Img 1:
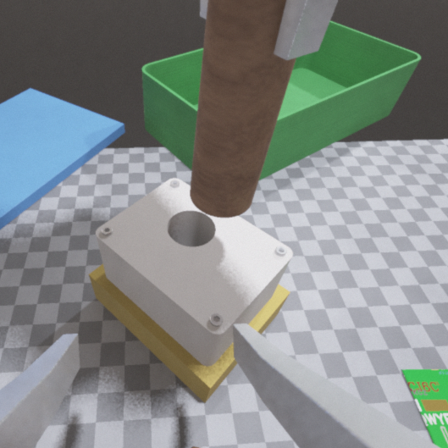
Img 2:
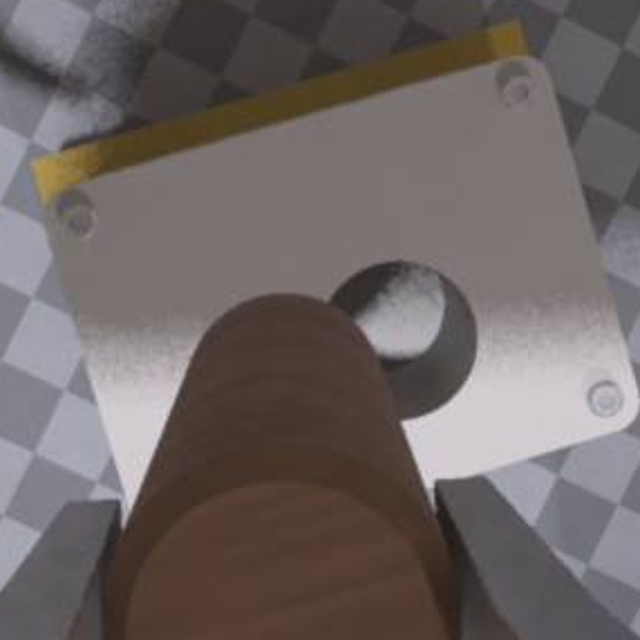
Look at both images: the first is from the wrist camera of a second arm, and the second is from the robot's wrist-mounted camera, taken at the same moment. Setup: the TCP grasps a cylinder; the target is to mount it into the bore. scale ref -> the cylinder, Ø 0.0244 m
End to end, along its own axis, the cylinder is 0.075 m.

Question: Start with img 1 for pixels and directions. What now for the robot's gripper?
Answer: Move the cylinder 11 mm to the left and 14 mm away from the viewer. Then push it straight in.
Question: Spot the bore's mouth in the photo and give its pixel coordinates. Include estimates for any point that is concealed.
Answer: (191, 227)
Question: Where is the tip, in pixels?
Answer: (220, 198)
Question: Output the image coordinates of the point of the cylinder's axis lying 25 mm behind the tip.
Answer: (230, 144)
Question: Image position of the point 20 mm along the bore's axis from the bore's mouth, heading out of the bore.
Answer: (194, 198)
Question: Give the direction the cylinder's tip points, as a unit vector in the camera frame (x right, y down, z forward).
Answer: [-0.02, 0.61, 0.79]
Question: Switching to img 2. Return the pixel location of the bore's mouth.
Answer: (398, 341)
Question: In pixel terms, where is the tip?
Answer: (284, 388)
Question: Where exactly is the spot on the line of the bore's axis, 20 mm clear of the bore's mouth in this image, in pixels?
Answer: (413, 367)
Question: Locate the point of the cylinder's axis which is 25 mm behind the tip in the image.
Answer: (284, 439)
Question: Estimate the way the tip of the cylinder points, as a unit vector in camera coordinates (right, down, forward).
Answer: [-0.03, -0.04, 1.00]
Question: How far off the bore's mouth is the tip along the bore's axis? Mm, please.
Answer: 35 mm
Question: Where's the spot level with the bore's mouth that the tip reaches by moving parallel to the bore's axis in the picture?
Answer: (280, 337)
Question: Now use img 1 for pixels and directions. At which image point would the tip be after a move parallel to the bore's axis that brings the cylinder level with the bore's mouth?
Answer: (210, 252)
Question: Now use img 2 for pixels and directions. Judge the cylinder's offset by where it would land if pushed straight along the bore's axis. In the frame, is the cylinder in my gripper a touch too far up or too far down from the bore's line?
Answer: up
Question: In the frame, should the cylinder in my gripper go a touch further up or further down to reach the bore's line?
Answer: down
